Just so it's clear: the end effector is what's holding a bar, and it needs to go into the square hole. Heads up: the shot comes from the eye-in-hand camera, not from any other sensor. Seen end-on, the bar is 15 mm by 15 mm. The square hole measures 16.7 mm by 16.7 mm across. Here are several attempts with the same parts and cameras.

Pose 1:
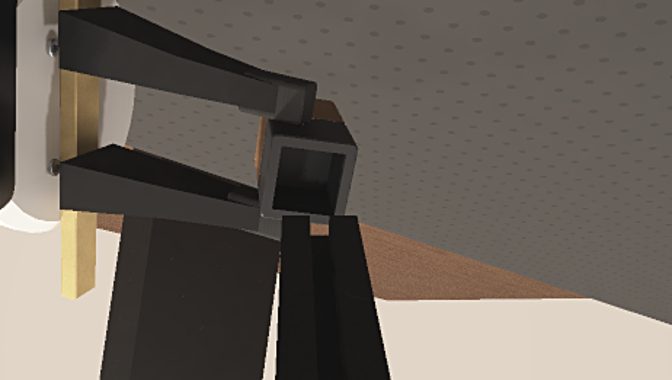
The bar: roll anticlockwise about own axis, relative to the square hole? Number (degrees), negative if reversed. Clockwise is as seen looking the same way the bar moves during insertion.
9

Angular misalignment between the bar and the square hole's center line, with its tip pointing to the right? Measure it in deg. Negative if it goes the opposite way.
4

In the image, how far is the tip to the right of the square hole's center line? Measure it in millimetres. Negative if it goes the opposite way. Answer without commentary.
-2

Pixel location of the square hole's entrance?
(308, 182)

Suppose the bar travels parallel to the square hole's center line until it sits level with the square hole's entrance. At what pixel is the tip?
(300, 181)

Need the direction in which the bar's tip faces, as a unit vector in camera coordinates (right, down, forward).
[0.03, -0.52, 0.85]

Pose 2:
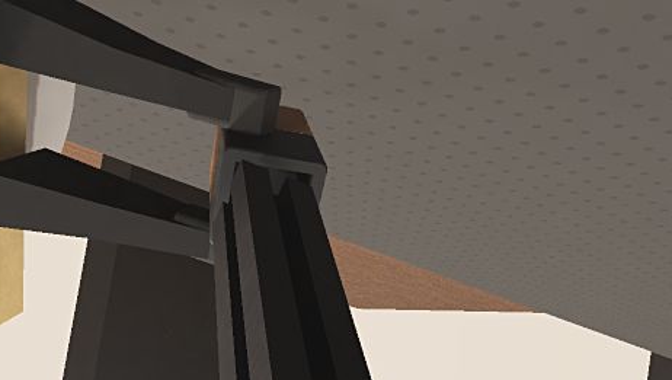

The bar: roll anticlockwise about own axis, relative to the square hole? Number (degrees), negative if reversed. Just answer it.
-13

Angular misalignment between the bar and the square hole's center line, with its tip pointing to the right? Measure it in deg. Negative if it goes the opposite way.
0

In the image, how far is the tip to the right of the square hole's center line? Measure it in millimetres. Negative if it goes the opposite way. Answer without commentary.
-1

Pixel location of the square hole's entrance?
(267, 205)

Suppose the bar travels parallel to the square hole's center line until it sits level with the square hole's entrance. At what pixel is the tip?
(258, 186)

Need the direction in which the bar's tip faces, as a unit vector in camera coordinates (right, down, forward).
[-0.08, -0.61, 0.79]

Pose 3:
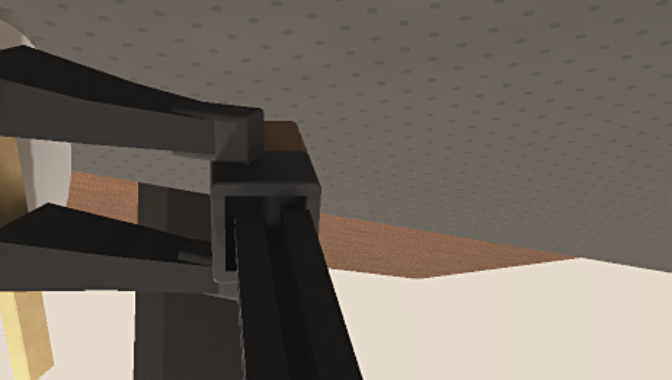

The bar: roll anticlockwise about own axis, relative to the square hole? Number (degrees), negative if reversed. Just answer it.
1

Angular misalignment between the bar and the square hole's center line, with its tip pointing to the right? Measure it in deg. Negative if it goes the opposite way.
0

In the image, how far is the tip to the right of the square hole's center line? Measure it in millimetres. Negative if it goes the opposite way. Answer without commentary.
1

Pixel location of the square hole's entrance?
(265, 234)

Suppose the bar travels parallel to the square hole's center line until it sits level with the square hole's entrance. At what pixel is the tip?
(271, 240)

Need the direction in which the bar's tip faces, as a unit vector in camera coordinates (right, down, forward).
[-0.07, -0.53, 0.85]

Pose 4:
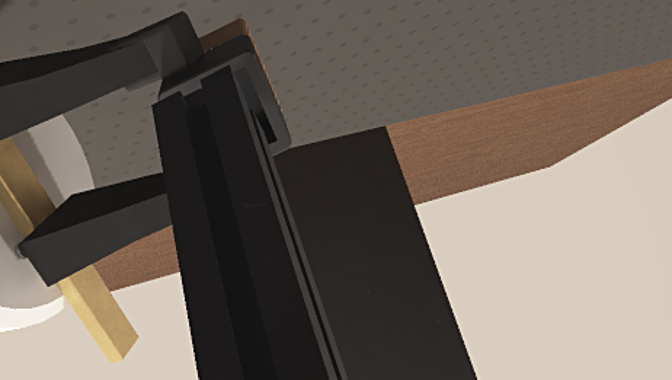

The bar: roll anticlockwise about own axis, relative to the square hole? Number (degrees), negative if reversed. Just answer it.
2

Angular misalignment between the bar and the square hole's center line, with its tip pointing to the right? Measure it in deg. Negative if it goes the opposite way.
-8

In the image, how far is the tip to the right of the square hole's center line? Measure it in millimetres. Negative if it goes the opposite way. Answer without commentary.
-3

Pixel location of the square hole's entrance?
(226, 121)

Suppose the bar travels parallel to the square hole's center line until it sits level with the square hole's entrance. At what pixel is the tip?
(209, 88)

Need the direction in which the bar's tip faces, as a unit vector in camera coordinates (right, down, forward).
[-0.19, -0.75, 0.63]

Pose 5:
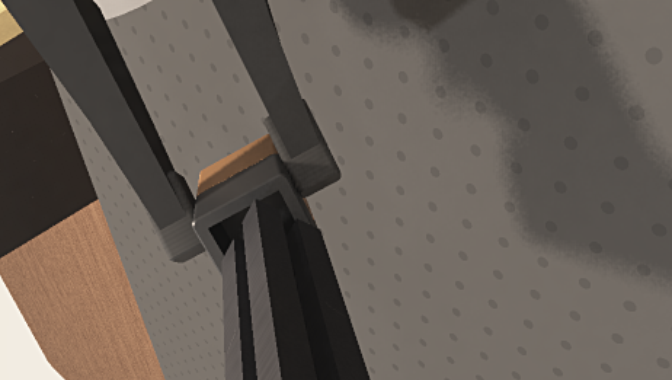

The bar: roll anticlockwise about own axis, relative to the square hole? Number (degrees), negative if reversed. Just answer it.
35

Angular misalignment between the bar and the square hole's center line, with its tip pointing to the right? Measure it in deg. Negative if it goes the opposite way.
0

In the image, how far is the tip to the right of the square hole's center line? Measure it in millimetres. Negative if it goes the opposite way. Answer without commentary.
2

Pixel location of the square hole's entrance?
(262, 243)

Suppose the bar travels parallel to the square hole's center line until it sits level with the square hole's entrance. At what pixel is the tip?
(269, 239)

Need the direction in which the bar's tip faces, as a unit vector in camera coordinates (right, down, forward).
[-0.07, -0.53, 0.85]

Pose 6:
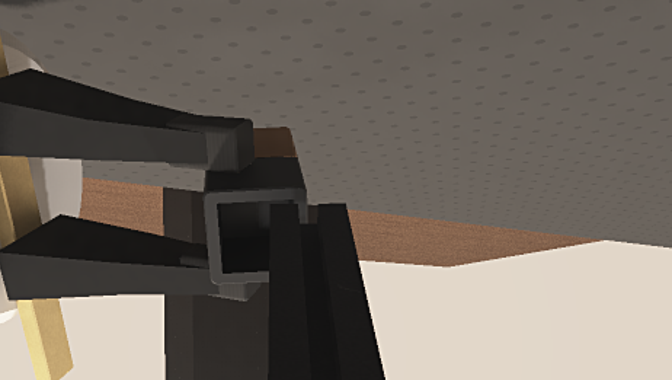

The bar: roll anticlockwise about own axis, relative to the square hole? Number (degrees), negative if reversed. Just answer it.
-2

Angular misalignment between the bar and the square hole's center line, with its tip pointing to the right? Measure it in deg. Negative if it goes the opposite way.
3

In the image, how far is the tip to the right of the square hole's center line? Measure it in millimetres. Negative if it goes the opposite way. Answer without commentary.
10

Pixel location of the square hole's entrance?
(257, 237)

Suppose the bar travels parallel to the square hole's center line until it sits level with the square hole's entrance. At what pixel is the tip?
(302, 217)

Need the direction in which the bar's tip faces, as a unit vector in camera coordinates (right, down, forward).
[0.01, -0.54, 0.84]

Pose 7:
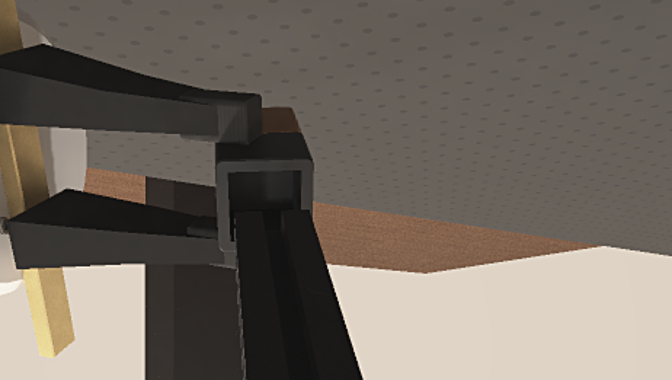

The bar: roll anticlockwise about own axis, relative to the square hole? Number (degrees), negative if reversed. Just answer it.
0

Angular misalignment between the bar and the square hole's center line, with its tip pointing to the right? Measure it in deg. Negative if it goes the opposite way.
0

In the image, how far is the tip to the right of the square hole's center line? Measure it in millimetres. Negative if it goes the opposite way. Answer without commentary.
0

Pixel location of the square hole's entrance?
(265, 206)

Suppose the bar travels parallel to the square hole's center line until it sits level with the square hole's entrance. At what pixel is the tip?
(265, 206)

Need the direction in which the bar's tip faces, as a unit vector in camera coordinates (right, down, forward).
[-0.07, -0.53, 0.85]

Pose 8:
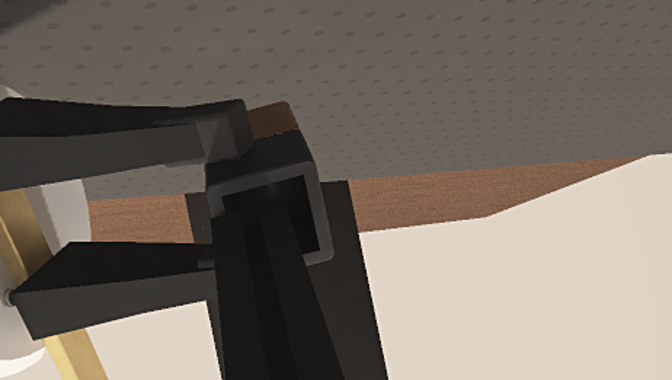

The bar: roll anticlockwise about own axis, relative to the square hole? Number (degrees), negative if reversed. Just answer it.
1

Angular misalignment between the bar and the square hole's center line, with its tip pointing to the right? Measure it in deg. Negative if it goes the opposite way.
-1

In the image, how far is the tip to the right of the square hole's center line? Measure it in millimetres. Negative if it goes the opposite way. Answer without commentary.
-4

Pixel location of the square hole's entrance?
(272, 224)

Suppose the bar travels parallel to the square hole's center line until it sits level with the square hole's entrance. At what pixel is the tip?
(256, 241)

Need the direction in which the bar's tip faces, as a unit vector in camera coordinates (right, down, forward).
[-0.10, -0.53, 0.84]
